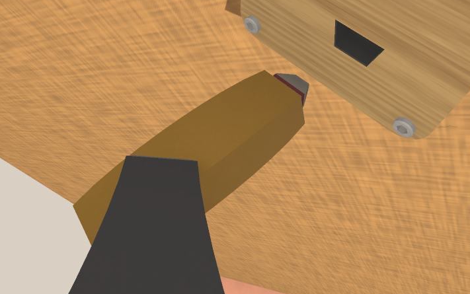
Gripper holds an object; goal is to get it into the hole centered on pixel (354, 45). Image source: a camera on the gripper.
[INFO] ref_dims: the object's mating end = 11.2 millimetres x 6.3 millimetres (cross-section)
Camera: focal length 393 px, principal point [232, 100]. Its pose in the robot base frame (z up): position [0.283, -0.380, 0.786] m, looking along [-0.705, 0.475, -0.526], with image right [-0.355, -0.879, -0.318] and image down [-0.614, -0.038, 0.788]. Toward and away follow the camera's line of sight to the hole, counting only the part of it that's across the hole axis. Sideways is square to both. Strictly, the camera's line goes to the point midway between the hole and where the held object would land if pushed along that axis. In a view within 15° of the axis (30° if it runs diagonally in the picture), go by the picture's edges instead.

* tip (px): [302, 82]
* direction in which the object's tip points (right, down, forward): [0.78, -0.56, 0.27]
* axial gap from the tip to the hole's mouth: 6 mm
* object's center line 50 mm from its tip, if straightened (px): [163, 217]

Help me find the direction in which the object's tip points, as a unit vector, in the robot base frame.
[-0.12, -0.54, -0.83]

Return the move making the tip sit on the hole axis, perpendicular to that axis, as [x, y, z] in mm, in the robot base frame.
[12.0, -12.2, 3.0]

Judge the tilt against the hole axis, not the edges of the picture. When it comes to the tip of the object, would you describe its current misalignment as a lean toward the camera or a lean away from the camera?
Toward

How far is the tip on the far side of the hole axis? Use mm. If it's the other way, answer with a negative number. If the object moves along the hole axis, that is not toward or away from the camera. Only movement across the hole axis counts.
17

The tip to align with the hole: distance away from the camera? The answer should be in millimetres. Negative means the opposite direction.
-17

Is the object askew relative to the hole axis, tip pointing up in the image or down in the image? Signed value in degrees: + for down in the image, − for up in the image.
7

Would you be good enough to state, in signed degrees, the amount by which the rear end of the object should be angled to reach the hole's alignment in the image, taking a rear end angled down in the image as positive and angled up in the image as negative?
+7°

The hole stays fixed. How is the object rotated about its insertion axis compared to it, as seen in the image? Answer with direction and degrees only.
counterclockwise 16 degrees

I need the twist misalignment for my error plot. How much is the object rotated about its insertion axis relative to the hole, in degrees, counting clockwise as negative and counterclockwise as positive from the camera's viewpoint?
16°

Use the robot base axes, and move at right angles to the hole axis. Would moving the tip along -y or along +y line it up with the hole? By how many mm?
-y, 12 mm

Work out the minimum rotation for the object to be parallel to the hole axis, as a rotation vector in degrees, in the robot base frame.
[10, 1, -2]
